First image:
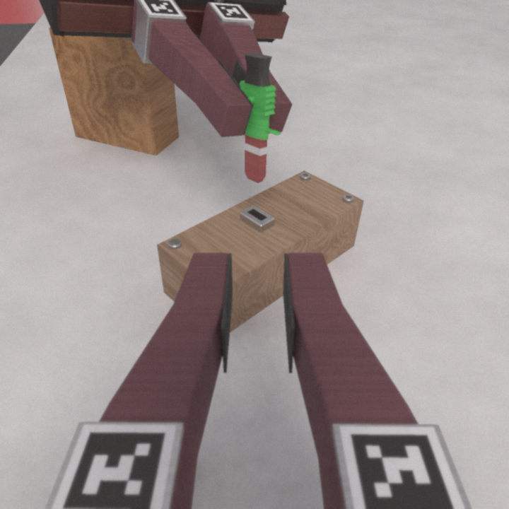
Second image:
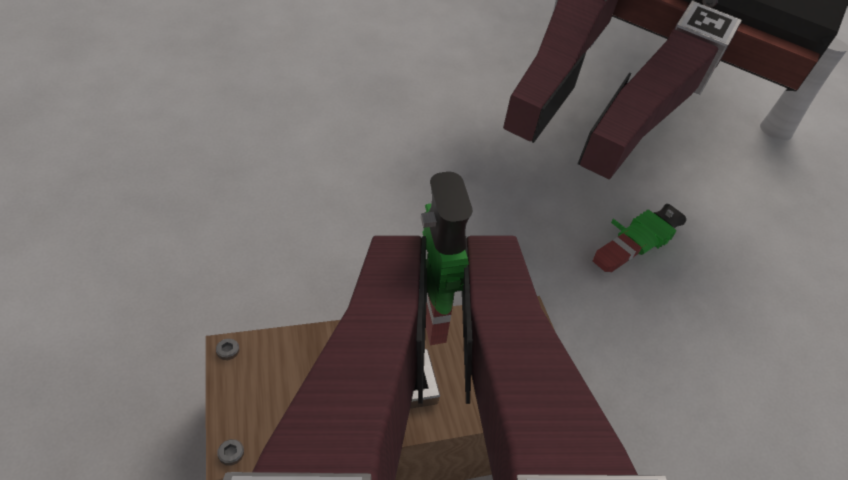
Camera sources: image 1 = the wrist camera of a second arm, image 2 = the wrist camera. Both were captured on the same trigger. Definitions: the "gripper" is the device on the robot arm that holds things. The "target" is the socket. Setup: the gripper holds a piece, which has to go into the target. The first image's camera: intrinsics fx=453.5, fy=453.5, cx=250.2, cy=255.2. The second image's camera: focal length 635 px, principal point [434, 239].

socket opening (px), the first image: [257, 214]
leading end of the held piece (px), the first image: [254, 180]
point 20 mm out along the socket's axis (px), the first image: [258, 175]
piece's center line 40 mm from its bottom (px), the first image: [257, 80]
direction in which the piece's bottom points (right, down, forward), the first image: [-0.02, 0.84, 0.55]
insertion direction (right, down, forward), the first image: [-0.02, 0.76, 0.65]
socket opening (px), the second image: [417, 373]
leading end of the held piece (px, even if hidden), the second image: [433, 332]
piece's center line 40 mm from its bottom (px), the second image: [446, 227]
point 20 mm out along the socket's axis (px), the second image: [426, 328]
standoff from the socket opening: 18.5 mm
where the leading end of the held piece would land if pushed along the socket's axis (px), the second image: [423, 374]
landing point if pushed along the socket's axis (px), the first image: [253, 215]

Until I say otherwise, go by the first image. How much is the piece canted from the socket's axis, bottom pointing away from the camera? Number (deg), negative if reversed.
-7

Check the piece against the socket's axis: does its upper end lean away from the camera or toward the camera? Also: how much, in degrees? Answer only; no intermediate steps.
away, 7°

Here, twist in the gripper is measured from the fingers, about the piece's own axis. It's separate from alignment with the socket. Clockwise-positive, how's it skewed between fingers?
-13°

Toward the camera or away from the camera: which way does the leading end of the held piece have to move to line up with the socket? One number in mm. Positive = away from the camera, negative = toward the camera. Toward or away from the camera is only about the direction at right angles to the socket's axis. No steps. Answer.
0.9
